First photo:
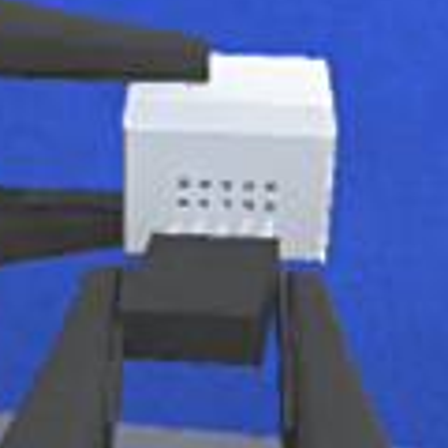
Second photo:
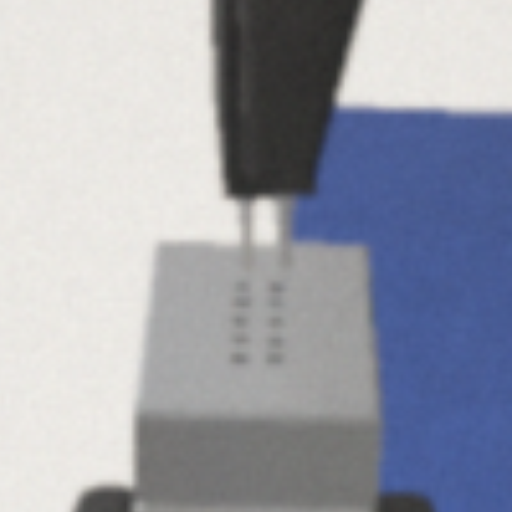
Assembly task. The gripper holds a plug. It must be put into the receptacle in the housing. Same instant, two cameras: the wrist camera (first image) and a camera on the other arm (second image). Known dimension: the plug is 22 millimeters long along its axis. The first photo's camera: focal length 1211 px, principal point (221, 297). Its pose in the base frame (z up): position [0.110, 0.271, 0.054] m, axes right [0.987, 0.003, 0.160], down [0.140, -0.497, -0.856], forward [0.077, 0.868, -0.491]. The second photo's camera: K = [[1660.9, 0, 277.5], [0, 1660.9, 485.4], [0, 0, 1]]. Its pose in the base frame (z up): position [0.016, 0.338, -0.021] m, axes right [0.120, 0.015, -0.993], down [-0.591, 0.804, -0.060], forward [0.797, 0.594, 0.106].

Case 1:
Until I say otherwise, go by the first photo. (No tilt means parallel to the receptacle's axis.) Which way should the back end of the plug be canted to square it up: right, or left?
It should be canted right.

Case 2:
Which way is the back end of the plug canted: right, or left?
It's canted left.

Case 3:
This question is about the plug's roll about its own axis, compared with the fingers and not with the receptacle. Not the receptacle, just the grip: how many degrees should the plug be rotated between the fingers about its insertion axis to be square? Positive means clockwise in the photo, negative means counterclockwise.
5°

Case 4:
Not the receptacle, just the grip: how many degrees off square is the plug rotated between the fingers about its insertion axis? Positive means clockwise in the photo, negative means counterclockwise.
-5°

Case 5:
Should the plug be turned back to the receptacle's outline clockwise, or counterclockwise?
clockwise

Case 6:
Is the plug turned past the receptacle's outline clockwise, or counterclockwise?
counterclockwise

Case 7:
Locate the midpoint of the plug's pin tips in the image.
(226, 228)

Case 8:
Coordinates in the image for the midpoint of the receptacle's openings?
(226, 196)

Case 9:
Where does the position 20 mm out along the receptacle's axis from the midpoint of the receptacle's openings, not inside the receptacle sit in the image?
(225, 285)

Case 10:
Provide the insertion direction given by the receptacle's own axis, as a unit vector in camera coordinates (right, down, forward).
[0.01, -0.53, 0.85]

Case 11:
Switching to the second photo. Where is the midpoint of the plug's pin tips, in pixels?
(261, 221)

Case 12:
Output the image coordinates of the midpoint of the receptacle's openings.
(259, 321)

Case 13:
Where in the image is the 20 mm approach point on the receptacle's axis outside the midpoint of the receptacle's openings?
(265, 59)

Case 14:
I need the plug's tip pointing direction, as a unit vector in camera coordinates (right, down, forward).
[-0.02, 0.70, 0.72]

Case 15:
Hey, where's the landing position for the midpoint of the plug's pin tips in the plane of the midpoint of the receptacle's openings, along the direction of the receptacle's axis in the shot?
(258, 320)

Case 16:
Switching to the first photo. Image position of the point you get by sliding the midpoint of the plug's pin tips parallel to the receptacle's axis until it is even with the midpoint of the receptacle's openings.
(227, 195)

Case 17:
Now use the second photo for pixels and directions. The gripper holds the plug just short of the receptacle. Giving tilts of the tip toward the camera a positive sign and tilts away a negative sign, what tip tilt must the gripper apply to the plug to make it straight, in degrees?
+9°

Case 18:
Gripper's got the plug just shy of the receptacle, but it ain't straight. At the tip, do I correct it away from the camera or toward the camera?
Toward
